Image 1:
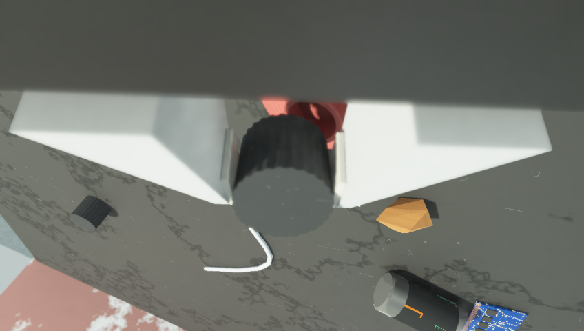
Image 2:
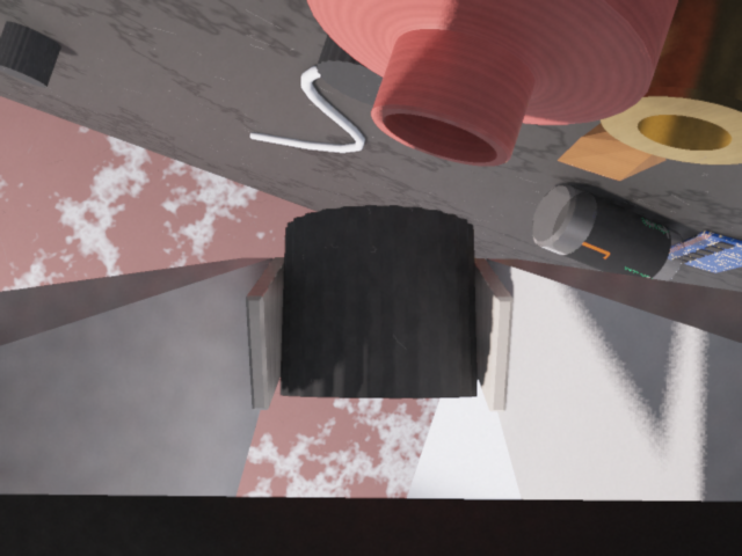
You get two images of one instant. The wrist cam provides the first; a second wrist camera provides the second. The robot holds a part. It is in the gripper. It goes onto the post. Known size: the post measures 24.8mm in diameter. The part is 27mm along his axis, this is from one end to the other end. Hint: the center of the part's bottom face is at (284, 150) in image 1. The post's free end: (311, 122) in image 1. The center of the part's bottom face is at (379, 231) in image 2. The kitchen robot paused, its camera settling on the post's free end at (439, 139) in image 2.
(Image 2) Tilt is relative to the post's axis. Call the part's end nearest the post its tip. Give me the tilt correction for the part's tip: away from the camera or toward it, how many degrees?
Toward the camera, 9°

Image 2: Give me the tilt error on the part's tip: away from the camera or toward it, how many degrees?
Away from the camera, 9°

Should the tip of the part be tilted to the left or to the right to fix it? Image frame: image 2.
The tip should be tilted to the right.

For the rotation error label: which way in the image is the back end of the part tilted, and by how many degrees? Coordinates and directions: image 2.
Right, 18°

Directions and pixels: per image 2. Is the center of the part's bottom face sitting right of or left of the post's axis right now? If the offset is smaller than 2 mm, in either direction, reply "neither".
Left

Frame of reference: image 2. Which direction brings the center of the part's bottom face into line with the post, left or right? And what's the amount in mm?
Right, 4.6 mm

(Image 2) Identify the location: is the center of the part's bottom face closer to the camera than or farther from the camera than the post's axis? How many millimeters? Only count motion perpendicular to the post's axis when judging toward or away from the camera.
Closer, 0.1 mm
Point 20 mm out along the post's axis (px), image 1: (294, 157)
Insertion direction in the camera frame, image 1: [0.33, -0.71, 0.63]
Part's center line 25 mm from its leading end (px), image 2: (378, 381)
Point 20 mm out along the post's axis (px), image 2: (401, 250)
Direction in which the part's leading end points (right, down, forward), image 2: [0.01, -0.99, 0.17]
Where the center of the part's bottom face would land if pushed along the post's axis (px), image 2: (413, 130)
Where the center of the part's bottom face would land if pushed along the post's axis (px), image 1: (300, 118)

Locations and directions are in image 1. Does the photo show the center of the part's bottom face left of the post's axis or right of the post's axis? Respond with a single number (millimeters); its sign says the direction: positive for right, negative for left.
-4.5
